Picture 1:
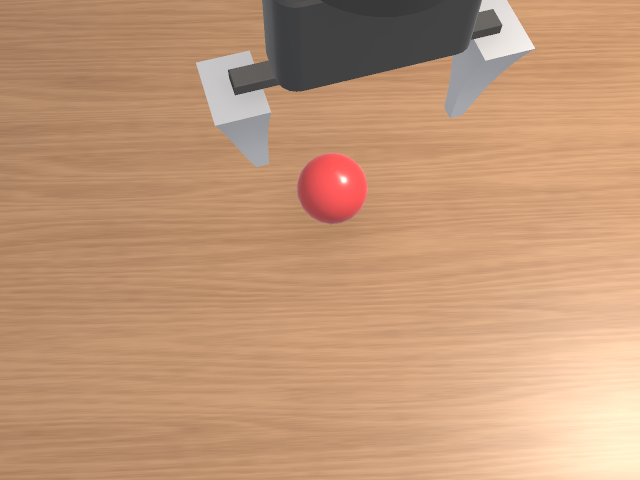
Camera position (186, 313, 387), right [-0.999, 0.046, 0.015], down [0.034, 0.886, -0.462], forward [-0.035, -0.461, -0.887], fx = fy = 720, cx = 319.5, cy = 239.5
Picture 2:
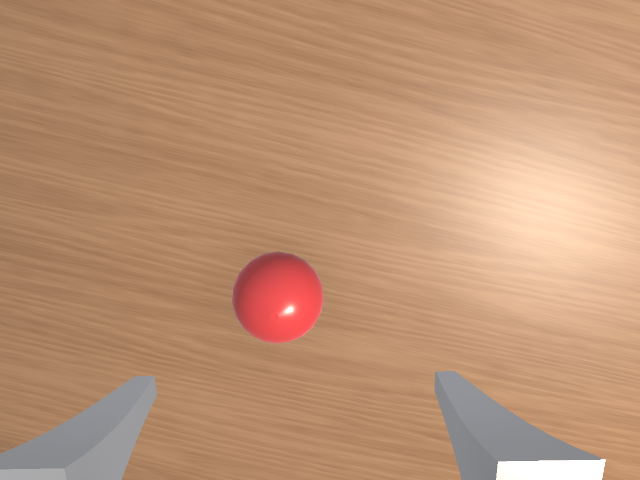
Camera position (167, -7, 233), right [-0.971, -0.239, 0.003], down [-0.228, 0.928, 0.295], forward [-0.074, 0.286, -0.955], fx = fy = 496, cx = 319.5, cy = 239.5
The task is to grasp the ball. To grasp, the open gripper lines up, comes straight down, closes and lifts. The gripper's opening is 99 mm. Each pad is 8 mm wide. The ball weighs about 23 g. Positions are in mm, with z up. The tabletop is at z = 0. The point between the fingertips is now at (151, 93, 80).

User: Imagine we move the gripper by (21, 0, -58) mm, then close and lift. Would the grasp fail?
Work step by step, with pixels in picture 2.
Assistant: Open fingertips: (150, 304) and (363, 300)
Their height above the table: 22 mm
Way in: clear.
The fingers overlap it by 20 mm from their tips.
Width at the pads: 41 mm
Once gripped, the pads press on it head-on.
Weight: about 23 g
Center of mass: (278, 297), 2 mm horizontally from the middle of where it's gripped
The pads can hold that.
Answer: No.

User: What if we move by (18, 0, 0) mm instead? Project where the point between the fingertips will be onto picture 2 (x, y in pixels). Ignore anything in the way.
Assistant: (244, 371)

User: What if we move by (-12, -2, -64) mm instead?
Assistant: (327, 308)

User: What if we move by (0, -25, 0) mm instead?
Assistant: (311, 321)

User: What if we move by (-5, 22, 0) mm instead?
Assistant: (293, 436)

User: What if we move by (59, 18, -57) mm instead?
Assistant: (168, 318)

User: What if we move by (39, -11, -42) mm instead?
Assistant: (215, 286)

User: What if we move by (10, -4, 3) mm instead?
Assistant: (270, 372)
